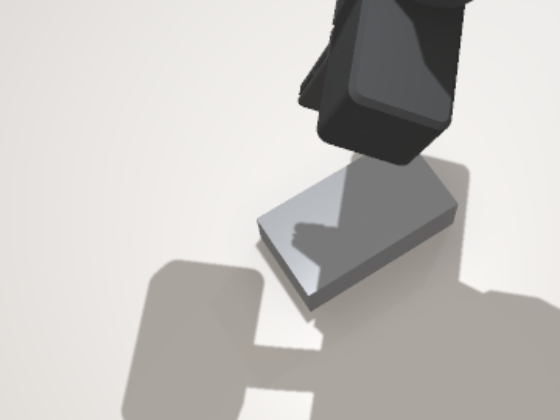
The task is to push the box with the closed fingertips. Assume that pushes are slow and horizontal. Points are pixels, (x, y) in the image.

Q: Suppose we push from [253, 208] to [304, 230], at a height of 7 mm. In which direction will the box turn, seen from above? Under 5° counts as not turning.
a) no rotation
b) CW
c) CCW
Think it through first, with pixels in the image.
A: In the image, it goes mostly right.
The center of mass is at [357, 221]. Projected to the push's height, it's at [357, 226].
The push's line passes below the center of mass.
Pushing right, below the center of mass, turns it counterclockwise.
Answer: c
